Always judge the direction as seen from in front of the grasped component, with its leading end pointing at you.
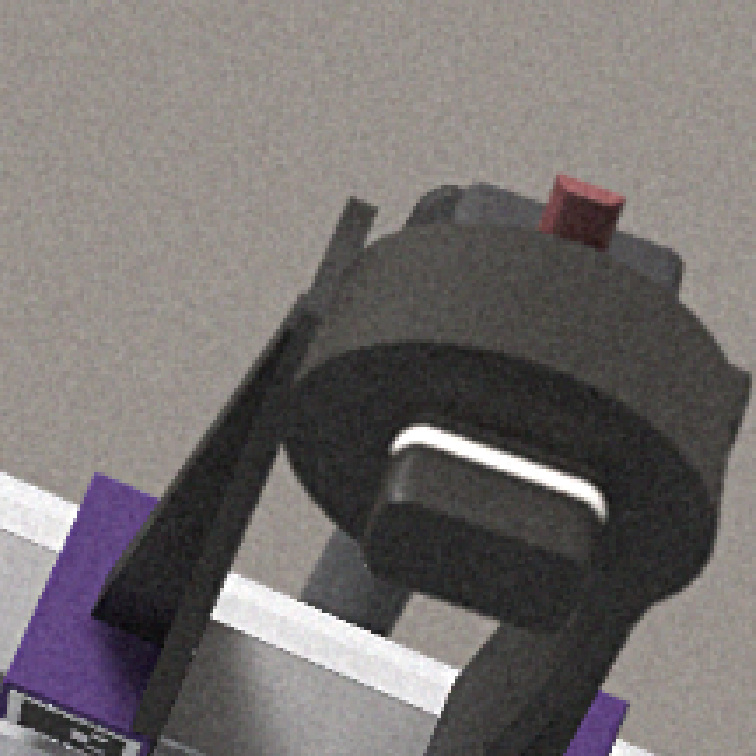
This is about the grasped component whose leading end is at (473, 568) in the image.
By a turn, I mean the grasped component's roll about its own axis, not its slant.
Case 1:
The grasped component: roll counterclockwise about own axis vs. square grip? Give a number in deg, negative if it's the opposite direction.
+5

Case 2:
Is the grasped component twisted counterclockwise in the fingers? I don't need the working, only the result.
yes
